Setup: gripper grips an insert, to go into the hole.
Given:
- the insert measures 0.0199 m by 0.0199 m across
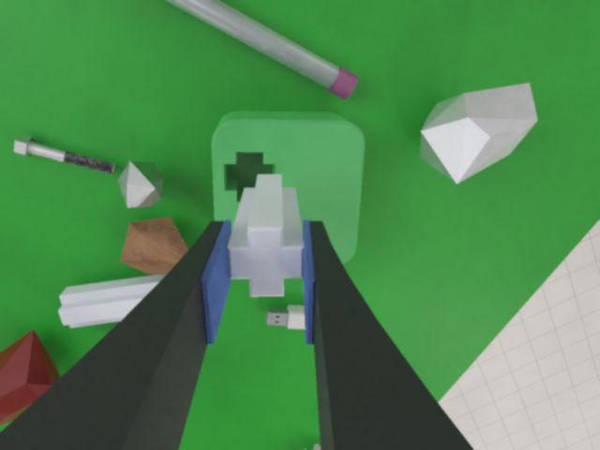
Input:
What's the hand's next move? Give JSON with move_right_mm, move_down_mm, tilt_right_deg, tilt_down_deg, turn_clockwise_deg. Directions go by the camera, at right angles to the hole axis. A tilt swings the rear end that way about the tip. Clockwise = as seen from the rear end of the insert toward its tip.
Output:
{"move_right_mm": -7.9, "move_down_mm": -2.7, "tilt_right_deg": 3, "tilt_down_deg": 1, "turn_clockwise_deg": 1}
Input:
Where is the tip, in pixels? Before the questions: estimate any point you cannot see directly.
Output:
(270, 198)
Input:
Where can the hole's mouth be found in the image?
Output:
(249, 177)
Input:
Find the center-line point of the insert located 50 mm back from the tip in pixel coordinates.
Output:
(267, 246)
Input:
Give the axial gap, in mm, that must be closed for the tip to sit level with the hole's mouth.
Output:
Hard to tell when looking along the axis: probably 19 to 39 mm. A side view would settle it.
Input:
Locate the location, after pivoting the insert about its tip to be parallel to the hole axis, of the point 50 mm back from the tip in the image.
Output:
(277, 249)
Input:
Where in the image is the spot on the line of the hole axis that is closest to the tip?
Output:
(249, 192)
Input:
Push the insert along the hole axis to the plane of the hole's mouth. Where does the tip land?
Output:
(267, 183)
